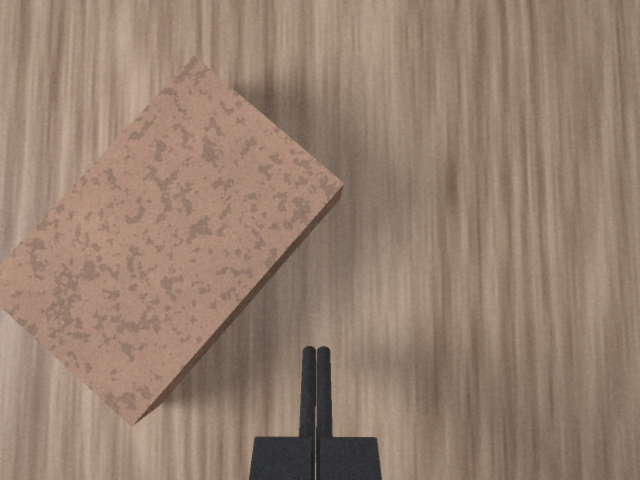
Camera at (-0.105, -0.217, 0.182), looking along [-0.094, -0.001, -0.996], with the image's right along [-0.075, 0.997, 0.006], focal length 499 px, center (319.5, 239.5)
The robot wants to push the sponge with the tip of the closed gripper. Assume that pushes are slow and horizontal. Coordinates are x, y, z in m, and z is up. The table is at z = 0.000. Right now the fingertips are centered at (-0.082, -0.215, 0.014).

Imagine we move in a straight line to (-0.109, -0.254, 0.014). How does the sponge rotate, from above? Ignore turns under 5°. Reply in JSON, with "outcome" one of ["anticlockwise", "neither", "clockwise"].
{"outcome": "neither"}
